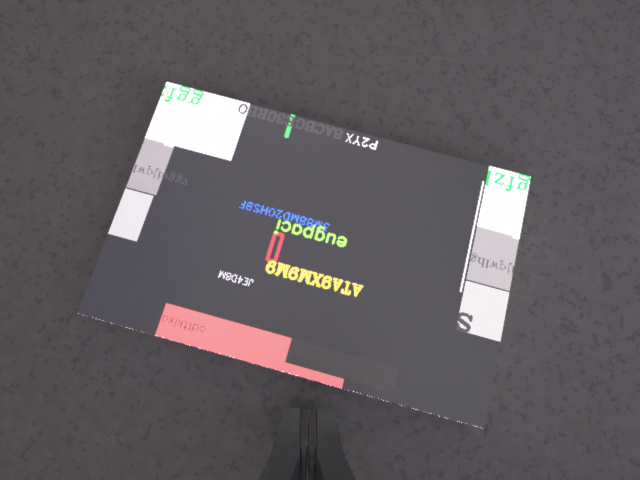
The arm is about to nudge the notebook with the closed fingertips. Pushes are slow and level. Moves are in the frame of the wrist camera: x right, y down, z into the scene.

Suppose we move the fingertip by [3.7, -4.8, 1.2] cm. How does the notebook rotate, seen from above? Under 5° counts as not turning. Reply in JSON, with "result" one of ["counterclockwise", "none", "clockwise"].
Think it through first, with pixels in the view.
The push goes from [308, 426] to [409, 282].
In the view, it goes mostly up.
The center of mass is at [313, 245].
The push's line passes right of the center of mass.
Pushing up, right of the center of mass, turns it counterclockwise.
Answer: {"result": "counterclockwise"}
